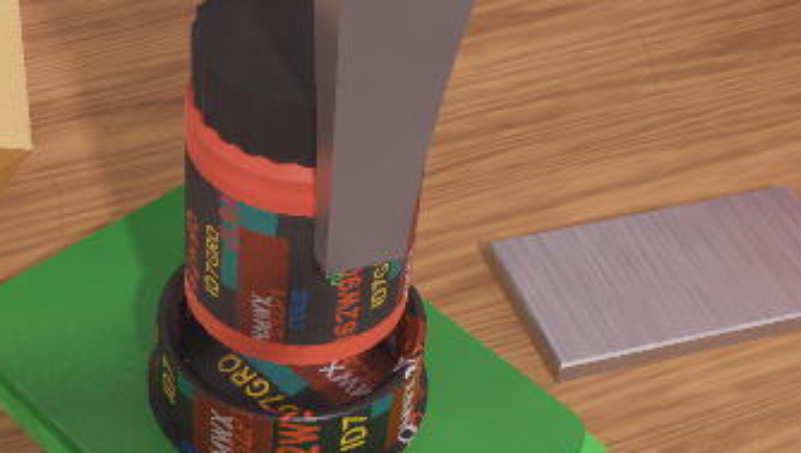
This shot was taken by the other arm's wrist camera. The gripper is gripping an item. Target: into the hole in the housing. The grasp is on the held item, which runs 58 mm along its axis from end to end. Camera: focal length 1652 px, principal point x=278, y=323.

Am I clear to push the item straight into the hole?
Yes. It's lined up and straight, so guide it straight in.
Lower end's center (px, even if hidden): x=295, y=290
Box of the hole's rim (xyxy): [175, 237, 407, 403]
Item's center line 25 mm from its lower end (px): x=302, y=189
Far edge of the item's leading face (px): x=300, y=223
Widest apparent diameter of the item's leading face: 199 px
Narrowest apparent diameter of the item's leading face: 140 px
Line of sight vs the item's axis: 45°
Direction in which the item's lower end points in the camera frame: [-0.04, 0.69, 0.72]
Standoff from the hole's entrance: 7 mm
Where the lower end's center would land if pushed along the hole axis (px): x=294, y=317
